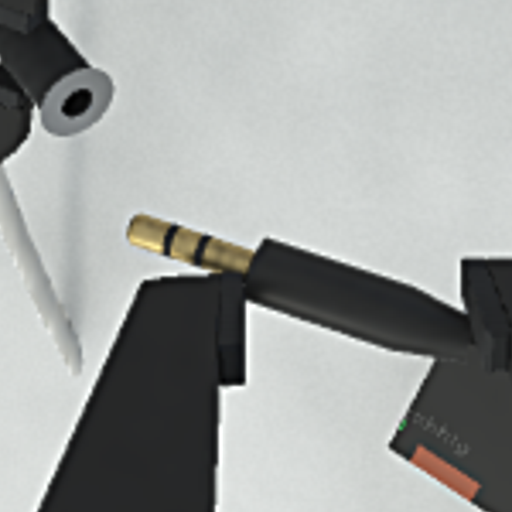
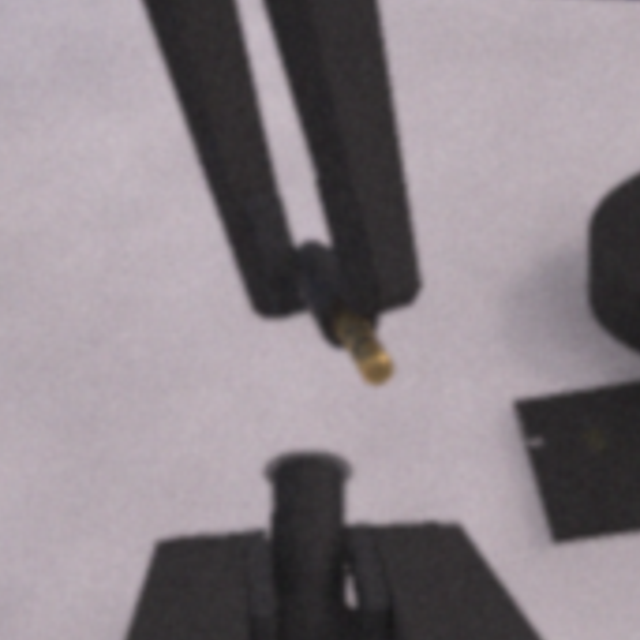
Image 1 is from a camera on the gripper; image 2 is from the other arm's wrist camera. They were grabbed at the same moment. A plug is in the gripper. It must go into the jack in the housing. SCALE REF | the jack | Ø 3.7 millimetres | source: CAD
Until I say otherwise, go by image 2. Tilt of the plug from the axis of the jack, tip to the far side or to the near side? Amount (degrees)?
near side, 32°
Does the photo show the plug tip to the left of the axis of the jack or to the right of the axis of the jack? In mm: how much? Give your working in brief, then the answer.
Tip at (379,372), jack at (308,473)
Gap along the axis ≈ 12.2 mm
Pushed straight in, it lands at (382,478)
Its miss has a component of 74.4 px right
Scale that way ≈ 10.42 px/mm
Offset = 74.4 / 10.42 = 7.1 mm
Final answer: right, 7.1 mm
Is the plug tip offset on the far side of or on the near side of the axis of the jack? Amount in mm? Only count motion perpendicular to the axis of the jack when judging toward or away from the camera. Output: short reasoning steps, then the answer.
Image 2: tip at (379,372), jack at (308,473)
Image 1: tip at (131,227), jack at (77,102)
Let g be the gap along the axis, d the offset away from image 2's camera, and s the offset to the right in image 2
s ≈ 7.1 mm
In image 2 it looks 10.1 mm out along the axis: 0.87 g - 0.49 d + 0.02 s = 10.1
In image 1 it looks 13.4 mm out along the axis: 0.77 g + 0.44 d + 0.47 s = 13.4
Solving: g = 12.3 mm, d = 1.4 mm
Final answer: far side, 1.4 mm
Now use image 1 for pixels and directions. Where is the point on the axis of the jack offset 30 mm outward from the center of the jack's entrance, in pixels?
(238,299)
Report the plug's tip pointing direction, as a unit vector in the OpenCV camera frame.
[-0.93, -0.32, 0.20]
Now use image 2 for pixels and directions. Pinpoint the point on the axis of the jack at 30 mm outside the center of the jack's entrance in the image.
(307,227)
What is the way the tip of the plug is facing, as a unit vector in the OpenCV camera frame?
[0.11, 0.51, -0.85]
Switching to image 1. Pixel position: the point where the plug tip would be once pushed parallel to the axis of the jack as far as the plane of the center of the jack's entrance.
(73,153)
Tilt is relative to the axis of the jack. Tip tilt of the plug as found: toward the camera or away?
As found, the tip is tilted 13° toward the camera.
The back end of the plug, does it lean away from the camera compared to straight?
Yes
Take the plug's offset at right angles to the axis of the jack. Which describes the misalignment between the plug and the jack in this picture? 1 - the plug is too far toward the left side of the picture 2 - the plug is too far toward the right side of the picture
1
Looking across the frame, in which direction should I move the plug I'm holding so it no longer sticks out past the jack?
To the right.
